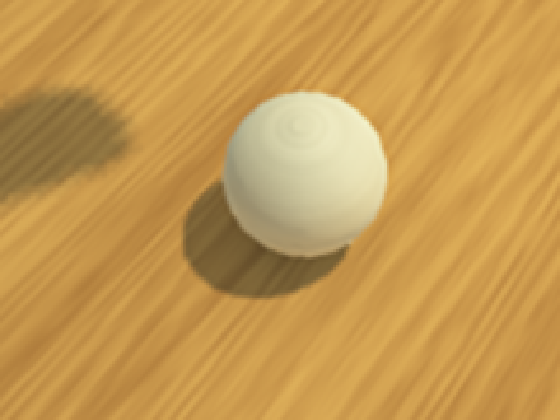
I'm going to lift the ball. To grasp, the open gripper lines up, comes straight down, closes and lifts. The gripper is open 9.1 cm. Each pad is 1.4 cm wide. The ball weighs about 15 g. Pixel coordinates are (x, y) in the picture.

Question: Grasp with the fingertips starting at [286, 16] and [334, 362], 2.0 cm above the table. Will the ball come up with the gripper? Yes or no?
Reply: Yes
